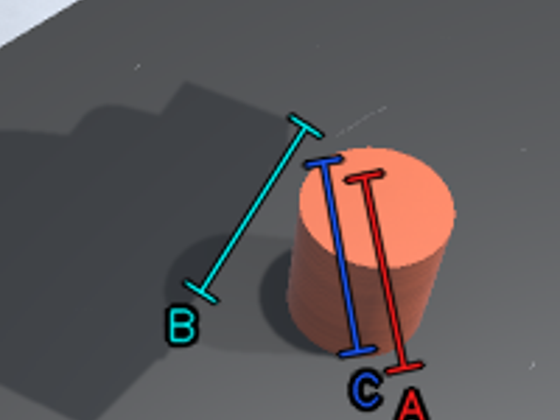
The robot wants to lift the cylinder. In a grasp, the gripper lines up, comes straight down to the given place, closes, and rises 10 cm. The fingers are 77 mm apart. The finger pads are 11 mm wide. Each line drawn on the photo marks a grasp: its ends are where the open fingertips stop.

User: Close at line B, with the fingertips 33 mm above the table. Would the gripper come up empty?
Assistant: Yes
